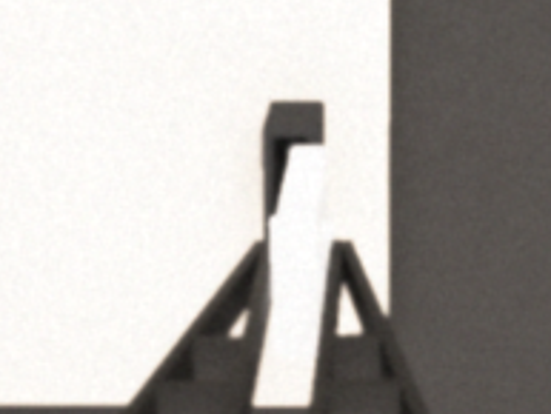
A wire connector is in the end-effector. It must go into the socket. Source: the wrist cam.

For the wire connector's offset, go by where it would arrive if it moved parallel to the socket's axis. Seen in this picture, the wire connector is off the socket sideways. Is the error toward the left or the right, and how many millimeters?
Toward the right, 2.9 mm
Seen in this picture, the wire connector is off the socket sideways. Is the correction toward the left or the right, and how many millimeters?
Toward the left, 2.9 mm
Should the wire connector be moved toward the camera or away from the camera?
away from the camera
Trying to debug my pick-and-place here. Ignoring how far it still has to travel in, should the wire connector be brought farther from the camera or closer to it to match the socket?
Farther
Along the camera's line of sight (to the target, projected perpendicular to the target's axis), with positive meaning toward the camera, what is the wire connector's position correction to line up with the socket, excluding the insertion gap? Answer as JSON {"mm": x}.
{"mm": -3.2}
